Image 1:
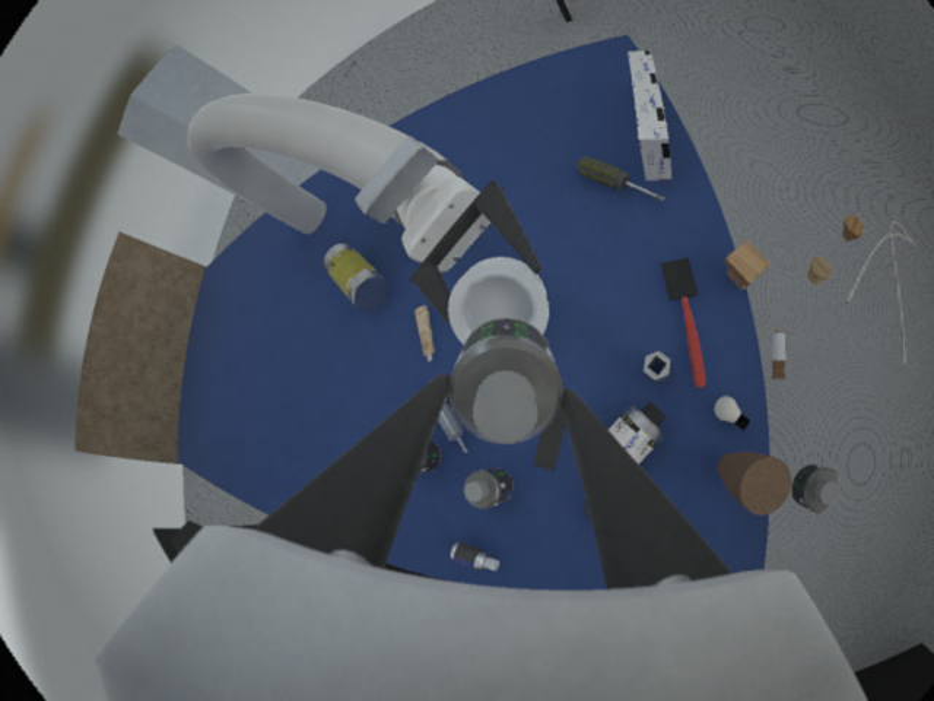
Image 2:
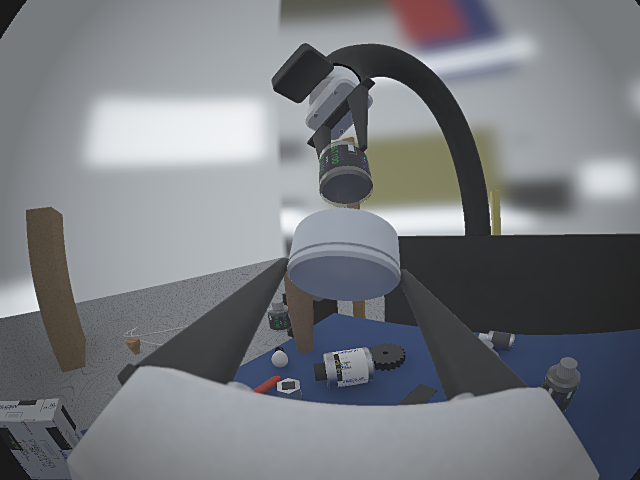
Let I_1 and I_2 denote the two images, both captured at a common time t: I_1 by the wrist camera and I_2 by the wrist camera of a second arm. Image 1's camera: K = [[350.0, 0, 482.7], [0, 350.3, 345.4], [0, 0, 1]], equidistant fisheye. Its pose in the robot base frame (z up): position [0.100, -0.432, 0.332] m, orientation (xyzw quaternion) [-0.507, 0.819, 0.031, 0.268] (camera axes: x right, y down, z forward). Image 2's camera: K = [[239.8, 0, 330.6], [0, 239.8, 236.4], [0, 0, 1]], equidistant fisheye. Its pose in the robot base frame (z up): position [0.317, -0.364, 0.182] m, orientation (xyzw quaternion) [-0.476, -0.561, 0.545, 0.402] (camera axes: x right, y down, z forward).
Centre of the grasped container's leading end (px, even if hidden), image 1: [506, 359]
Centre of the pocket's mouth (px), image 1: [497, 313]
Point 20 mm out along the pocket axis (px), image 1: [493, 324]
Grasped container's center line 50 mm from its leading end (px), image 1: [505, 414]
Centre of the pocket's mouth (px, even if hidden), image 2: [346, 242]
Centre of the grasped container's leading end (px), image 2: [346, 191]
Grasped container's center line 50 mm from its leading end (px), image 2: [342, 149]
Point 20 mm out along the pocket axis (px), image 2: [347, 213]
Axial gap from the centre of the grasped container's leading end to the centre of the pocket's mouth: 48.2 mm
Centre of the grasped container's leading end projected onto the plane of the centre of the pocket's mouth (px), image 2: [342, 251]
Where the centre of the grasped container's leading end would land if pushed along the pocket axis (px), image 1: [512, 323]
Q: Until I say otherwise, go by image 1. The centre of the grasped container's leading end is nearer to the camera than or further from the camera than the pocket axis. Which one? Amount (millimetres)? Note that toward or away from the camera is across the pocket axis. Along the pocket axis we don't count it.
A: Further, 3.6 mm
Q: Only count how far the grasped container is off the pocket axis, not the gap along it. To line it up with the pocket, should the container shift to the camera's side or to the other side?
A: the camera's side
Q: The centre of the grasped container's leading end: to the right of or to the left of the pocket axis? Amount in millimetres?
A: Right, 9.6 mm
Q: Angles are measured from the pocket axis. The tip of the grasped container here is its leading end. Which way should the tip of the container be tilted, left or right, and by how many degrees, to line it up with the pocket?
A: Right, 3 degrees
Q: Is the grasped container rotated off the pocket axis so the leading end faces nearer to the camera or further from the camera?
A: Further
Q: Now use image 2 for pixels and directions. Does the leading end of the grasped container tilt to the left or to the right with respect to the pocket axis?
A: Right
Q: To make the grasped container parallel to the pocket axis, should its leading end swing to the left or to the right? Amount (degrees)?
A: Left, 7 degrees
